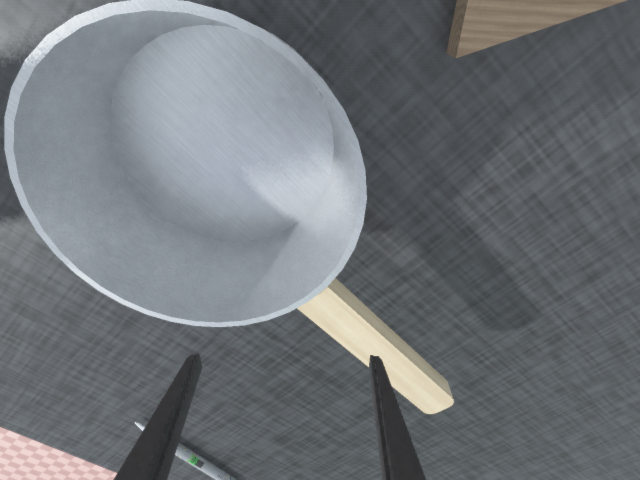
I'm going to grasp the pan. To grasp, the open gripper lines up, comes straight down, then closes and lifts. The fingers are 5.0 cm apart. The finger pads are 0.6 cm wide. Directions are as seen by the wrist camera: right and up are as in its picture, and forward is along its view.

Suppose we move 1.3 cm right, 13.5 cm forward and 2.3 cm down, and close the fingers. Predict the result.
A finger hits the pan on the way in.

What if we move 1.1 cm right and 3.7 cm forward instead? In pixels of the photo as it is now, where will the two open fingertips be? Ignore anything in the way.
[258, 331] and [385, 332]

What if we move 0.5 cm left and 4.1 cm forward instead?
[218, 328] and [342, 329]
